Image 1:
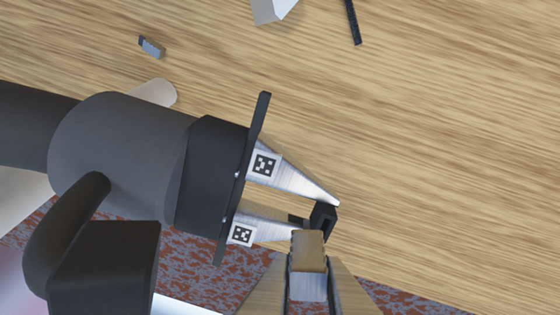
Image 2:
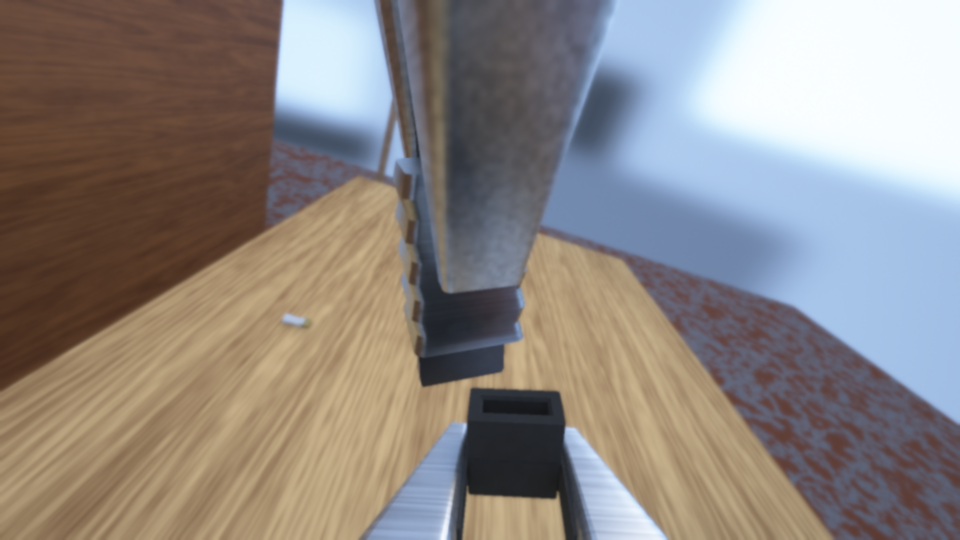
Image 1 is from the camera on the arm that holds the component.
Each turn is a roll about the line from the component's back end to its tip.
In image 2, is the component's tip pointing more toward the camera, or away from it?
away
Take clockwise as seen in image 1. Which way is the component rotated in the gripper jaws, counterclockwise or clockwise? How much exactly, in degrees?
counterclockwise, 1°
